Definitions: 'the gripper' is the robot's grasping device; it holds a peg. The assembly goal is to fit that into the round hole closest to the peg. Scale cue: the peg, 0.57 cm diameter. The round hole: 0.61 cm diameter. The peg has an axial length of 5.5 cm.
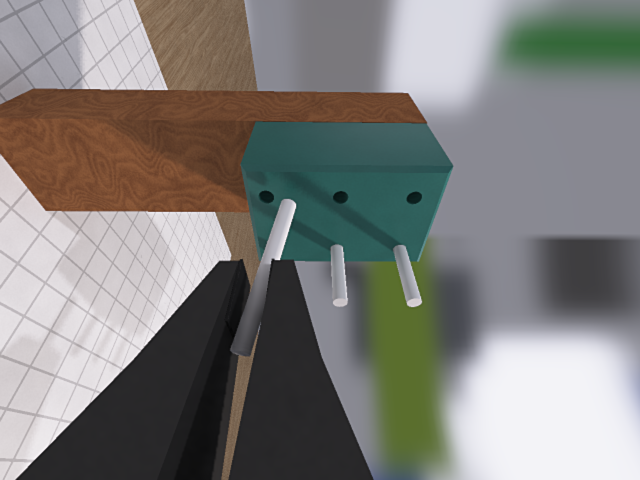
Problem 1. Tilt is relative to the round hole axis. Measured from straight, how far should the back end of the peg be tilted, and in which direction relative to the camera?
13°, toward the camera
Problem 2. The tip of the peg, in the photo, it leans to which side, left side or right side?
right
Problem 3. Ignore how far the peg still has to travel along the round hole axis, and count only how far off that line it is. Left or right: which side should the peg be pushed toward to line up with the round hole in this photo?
left
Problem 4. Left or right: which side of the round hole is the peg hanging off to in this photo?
right
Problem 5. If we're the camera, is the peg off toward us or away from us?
toward us
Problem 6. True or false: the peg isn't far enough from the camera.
True
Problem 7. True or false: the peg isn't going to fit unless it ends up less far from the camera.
False
